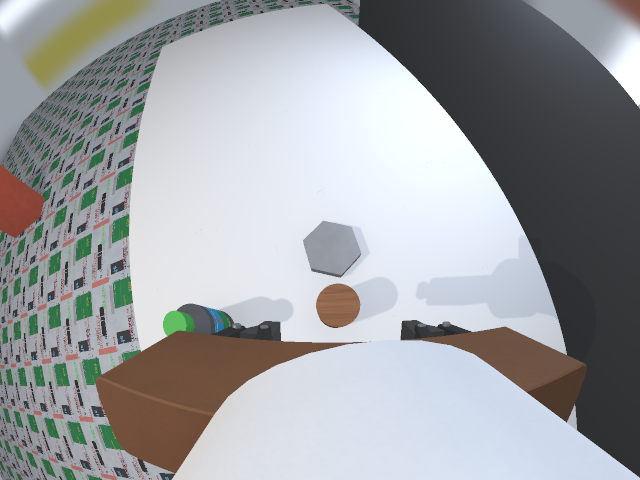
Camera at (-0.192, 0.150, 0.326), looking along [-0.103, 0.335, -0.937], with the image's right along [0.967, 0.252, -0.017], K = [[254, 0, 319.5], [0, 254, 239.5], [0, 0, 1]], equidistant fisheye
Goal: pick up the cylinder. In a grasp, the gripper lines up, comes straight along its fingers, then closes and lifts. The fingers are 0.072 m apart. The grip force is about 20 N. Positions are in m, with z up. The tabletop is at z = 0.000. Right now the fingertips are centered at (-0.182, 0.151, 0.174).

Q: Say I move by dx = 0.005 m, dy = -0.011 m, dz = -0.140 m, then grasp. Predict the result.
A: The fingers miss it, and close on air.

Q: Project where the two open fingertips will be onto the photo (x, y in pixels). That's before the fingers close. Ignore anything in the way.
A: (302, 342) and (366, 341)

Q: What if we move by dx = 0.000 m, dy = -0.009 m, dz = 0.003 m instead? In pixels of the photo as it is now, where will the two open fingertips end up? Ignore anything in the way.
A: (276, 346) and (399, 345)

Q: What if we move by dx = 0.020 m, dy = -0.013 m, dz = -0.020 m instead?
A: (309, 358) and (414, 354)

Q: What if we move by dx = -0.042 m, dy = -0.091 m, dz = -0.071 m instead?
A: (225, 409) and (304, 417)

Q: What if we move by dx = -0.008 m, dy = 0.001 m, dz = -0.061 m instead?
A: (283, 327) and (370, 328)
